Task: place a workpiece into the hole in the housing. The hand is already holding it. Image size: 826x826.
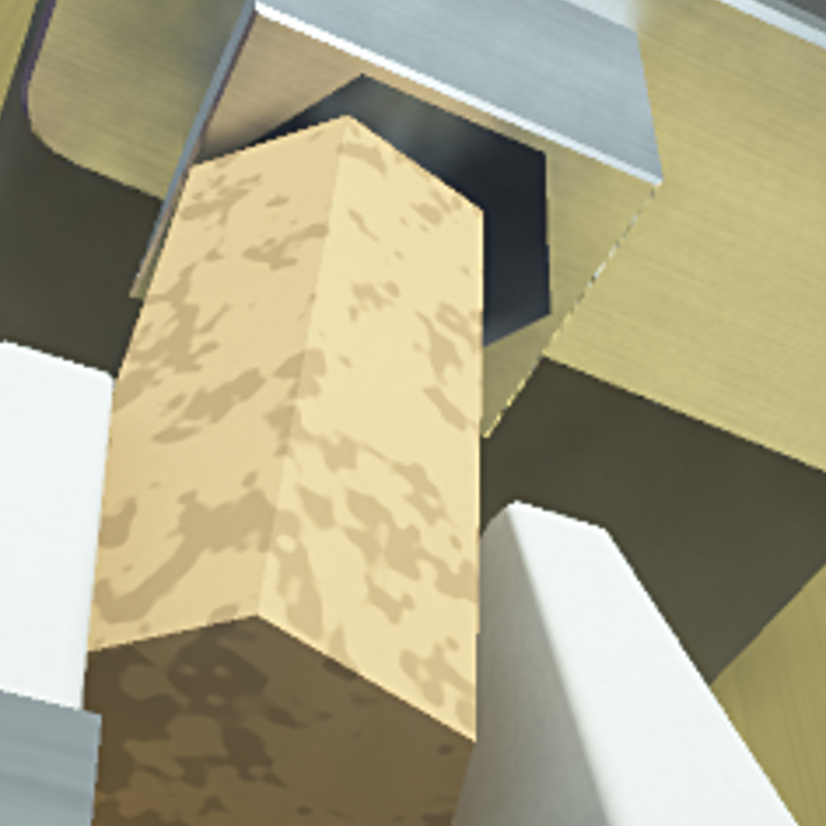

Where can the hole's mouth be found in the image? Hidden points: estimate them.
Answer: (381, 243)
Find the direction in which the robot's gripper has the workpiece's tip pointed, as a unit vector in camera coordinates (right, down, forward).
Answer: [0.11, -0.57, 0.82]
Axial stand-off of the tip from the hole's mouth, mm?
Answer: 1.8 mm
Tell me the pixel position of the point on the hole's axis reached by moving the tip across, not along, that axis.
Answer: (380, 257)
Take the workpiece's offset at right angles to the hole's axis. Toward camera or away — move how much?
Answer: 0.7 mm toward the camera.
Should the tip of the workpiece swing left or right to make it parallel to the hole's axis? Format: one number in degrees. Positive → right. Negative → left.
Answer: 0
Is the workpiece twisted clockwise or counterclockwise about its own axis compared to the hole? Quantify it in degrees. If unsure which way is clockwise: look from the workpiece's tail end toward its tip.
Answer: 14° clockwise
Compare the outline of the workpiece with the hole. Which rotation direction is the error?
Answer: Clockwise
